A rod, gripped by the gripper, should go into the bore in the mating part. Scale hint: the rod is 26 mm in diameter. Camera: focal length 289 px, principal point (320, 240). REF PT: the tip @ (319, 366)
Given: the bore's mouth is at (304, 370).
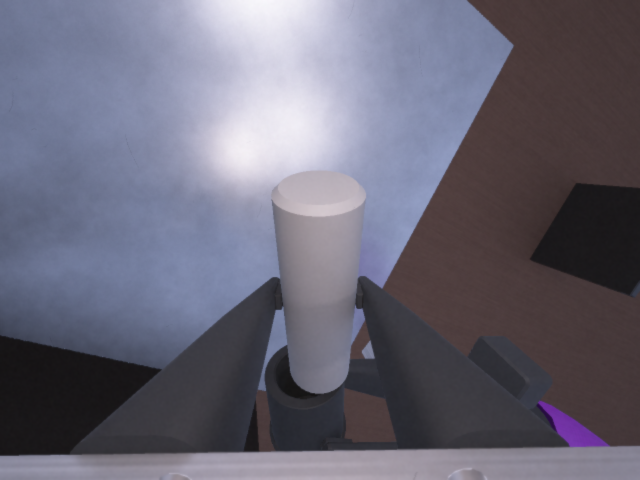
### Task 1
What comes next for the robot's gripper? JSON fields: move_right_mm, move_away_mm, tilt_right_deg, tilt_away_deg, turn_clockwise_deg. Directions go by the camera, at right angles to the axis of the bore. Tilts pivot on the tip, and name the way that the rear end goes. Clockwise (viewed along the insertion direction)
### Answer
{"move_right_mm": -6.7, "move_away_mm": 3.8, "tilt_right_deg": 0, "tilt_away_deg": 8, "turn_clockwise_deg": 0}
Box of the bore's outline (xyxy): [275, 347, 334, 397]
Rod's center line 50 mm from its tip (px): (319, 284)
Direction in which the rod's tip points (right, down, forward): [0.00, 0.82, 0.58]
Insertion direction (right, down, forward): [0.02, 0.89, 0.45]
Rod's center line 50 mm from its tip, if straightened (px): (316, 271)
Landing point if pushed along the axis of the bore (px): (319, 376)
